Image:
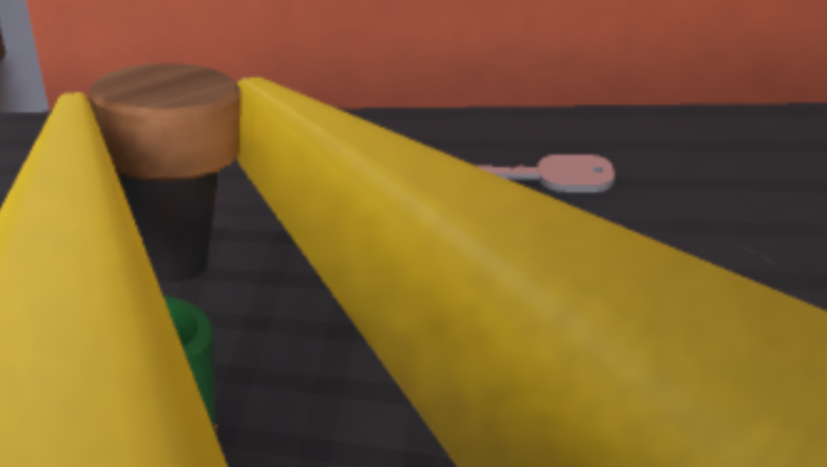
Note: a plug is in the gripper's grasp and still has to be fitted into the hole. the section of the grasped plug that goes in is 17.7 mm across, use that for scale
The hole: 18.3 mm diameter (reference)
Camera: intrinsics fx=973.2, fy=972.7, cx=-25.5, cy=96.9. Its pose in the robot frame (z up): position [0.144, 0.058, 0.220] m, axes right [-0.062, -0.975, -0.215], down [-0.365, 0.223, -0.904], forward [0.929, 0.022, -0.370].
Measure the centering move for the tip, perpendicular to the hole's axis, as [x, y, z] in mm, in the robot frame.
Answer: [-1.5, 4.3, 0.7]
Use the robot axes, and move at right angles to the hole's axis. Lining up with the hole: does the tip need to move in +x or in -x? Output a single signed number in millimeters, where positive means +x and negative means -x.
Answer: -1.5
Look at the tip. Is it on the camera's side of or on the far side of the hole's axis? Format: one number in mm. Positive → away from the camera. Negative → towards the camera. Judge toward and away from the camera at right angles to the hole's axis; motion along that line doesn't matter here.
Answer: 2.4
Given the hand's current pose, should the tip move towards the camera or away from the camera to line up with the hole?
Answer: Towards
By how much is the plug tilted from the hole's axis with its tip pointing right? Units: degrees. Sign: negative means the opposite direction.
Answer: -1.3
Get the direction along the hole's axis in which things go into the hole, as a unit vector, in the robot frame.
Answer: [-0.07, 0.13, -0.99]
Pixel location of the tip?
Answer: [164, 261]
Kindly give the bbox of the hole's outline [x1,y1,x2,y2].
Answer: [93, 300, 197, 355]
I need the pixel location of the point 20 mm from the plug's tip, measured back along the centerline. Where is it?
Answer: [164, 156]
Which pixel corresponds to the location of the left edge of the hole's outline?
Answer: [93, 326]
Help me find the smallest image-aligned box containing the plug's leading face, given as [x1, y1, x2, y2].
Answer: [122, 241, 207, 282]
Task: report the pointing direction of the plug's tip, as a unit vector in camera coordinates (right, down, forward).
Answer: [0.07, 0.94, 0.33]
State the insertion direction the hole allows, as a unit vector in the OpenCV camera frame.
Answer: [0.09, 0.95, 0.30]
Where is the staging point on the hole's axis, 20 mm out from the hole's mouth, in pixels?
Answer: [140, 224]
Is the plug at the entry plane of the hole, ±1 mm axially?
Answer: No
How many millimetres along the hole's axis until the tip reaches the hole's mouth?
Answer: 11.6 mm
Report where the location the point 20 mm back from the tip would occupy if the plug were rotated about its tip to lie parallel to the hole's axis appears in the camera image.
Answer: [161, 155]
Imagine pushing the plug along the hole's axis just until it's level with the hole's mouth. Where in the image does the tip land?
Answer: [167, 319]
